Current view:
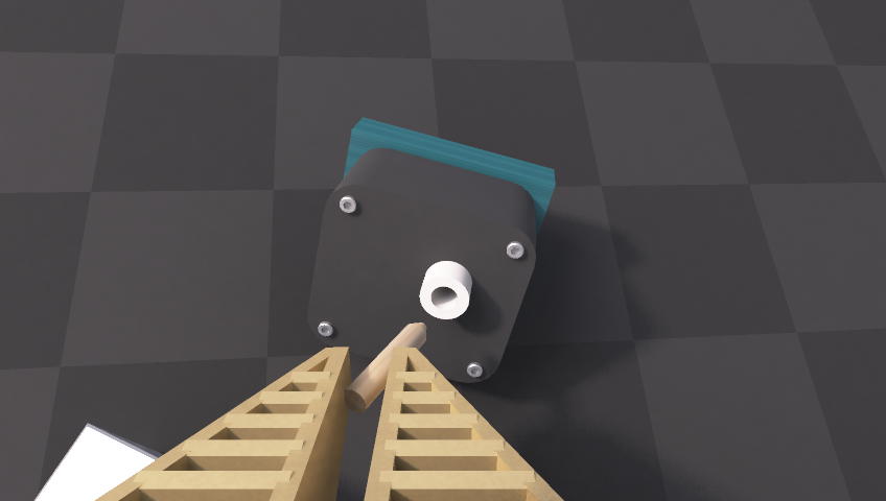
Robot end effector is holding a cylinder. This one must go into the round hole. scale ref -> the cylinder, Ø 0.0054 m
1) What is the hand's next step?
Swing the cylinder's rear end 18 degrees to the right and 5 degrees toward the viewer, pivoting on its tip. Shift the cylinder 3.1 mm to the right and 4.5 mm toward the viewer. Then slide it straight in.
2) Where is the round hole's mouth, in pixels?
(444, 298)
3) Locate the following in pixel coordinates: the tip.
(422, 326)
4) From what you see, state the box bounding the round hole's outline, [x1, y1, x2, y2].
[430, 286, 457, 309]
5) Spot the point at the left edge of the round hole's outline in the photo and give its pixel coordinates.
(431, 294)
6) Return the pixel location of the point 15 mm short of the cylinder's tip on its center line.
(387, 364)
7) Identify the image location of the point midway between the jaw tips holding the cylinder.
(372, 366)
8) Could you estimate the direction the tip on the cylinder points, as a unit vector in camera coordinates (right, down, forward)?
[0.44, -0.42, 0.79]
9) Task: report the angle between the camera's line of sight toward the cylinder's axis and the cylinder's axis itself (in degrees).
44
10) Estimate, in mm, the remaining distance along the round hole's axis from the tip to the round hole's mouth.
6.5 mm
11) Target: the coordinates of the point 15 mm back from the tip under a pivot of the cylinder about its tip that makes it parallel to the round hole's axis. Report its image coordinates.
(410, 368)
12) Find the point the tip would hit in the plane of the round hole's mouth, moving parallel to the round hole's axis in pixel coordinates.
(426, 310)
